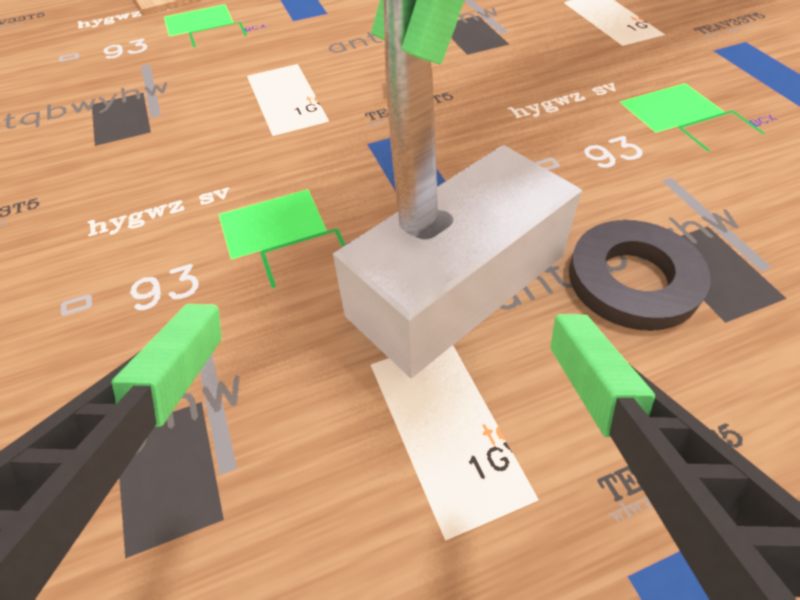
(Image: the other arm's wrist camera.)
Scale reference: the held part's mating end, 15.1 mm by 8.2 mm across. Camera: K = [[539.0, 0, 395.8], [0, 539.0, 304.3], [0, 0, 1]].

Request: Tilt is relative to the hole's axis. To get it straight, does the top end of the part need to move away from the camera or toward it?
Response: Toward

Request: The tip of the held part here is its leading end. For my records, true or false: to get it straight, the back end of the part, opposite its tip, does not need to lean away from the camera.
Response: True

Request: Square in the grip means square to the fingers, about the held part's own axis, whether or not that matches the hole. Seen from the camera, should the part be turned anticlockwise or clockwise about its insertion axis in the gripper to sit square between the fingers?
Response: Clockwise

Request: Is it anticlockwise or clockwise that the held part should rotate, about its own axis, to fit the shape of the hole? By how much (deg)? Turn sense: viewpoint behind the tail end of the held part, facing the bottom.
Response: clockwise, 1°

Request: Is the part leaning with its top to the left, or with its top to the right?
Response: Top to the left

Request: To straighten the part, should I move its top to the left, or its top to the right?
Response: Top to the right

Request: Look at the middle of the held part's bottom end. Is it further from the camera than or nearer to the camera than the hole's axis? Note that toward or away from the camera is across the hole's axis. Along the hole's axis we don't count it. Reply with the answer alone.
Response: nearer

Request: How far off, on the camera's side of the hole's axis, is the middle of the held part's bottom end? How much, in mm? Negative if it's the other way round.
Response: 4.0

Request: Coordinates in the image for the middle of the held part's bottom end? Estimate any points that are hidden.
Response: (419, 228)

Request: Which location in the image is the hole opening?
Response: (432, 224)

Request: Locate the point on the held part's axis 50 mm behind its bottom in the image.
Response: (409, 85)

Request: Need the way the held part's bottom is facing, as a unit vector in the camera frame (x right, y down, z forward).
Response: [0.09, 0.69, 0.72]

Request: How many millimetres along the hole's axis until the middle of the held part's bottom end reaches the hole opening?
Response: 2.0 mm

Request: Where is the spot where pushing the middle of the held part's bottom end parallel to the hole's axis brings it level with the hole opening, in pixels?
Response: (419, 232)

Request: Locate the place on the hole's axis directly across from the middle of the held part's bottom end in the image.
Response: (432, 220)

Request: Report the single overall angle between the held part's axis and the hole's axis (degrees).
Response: 7°
